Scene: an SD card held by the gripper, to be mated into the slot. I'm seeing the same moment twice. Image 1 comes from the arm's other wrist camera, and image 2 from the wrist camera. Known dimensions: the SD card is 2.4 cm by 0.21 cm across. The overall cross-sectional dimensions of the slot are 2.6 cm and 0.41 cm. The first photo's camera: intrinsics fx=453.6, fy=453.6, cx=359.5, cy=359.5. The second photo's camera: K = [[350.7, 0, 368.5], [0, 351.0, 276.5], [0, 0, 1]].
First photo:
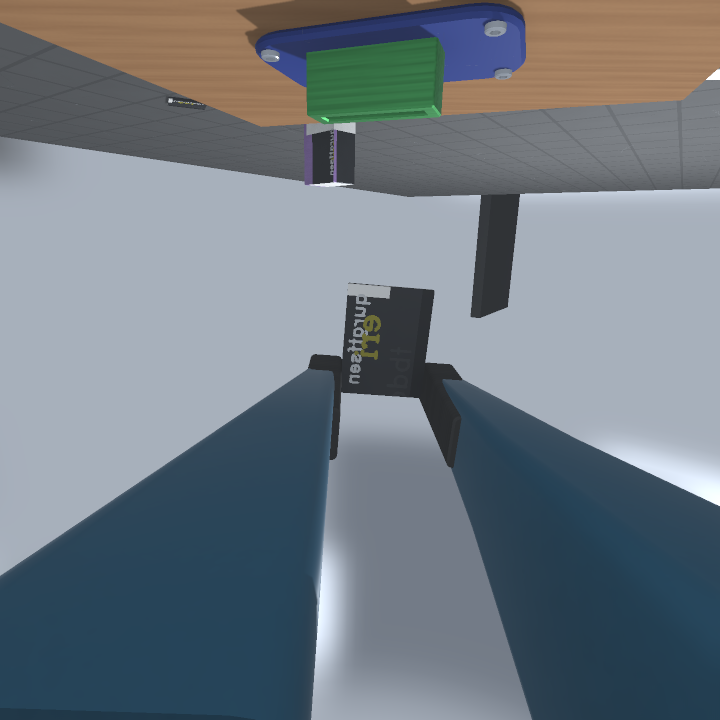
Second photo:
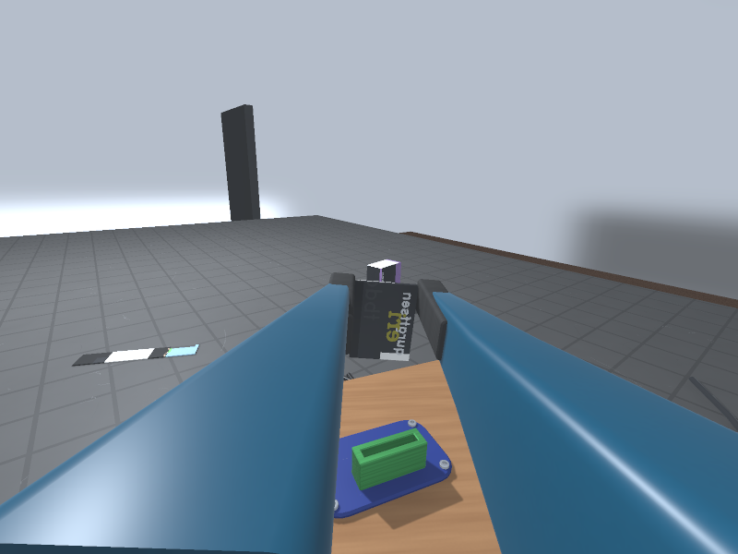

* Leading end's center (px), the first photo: (391, 286)
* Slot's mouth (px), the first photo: (373, 116)
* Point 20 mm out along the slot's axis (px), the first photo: (371, 201)
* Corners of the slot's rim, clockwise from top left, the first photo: (322, 117), (422, 111), (426, 115), (329, 121)
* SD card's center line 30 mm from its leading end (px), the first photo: (380, 388)
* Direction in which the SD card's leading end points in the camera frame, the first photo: [0.09, -0.96, -0.28]
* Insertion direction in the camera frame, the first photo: [0.02, -0.96, -0.27]
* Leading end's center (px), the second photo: (378, 358)
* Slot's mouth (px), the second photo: (390, 444)
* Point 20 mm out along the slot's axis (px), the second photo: (392, 405)
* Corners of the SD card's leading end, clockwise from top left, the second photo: (349, 355), (407, 358), (408, 361), (348, 357)
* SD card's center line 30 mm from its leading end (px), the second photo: (386, 287)
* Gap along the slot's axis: 42.3 mm
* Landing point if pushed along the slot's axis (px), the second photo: (376, 443)
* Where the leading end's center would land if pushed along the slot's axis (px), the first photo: (397, 117)
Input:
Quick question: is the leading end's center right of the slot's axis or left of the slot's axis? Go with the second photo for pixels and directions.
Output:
Left
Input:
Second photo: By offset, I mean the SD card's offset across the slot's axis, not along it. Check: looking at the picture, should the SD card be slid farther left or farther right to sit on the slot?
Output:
Farther right
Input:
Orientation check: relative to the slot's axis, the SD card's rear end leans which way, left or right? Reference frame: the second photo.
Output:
Right
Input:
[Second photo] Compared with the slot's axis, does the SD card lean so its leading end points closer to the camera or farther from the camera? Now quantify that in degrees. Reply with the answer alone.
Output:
Closer, 1.0°
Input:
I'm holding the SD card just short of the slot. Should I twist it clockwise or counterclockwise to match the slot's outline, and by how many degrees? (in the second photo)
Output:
Counterclockwise, 21.6 degrees.
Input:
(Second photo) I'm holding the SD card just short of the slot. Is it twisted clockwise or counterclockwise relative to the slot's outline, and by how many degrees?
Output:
Clockwise, 21.6 degrees.
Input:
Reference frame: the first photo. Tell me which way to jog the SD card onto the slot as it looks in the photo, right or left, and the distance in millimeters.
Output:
Left, 6.1 millimeters
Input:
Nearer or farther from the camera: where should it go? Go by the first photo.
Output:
nearer
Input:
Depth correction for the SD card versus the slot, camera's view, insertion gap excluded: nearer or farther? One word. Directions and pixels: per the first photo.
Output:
nearer
